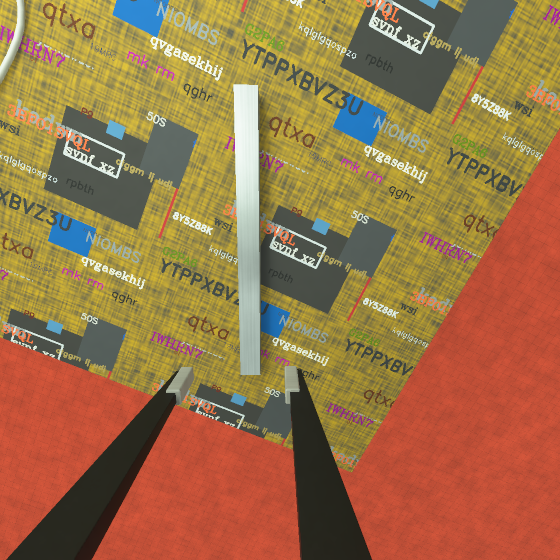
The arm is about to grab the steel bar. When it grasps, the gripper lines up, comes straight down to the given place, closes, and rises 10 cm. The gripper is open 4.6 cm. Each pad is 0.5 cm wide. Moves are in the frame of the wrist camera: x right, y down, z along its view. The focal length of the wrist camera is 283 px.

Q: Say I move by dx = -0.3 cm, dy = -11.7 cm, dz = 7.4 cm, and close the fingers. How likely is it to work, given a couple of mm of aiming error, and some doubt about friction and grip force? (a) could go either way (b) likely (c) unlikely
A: c

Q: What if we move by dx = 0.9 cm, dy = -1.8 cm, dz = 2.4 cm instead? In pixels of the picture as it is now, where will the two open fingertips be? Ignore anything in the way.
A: (221, 329) and (298, 328)

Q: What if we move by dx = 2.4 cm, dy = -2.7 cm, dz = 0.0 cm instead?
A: (240, 320) and (330, 319)
